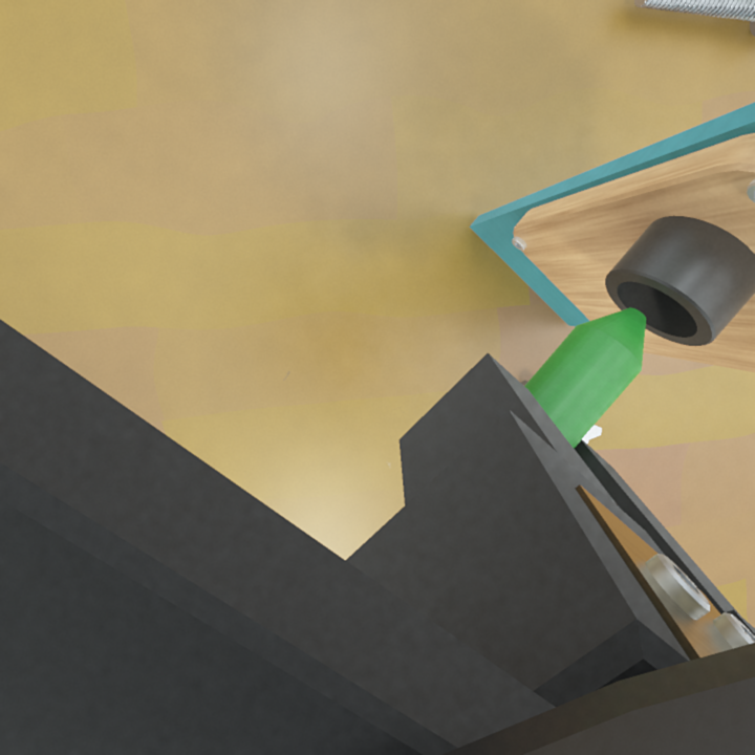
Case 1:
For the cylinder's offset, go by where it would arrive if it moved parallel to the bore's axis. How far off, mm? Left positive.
2.0 mm
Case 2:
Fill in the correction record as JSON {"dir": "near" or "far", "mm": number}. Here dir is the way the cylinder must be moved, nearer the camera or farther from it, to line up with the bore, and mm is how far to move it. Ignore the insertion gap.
{"dir": "far", "mm": 1.2}
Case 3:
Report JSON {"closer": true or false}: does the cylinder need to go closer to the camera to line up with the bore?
{"closer": false}
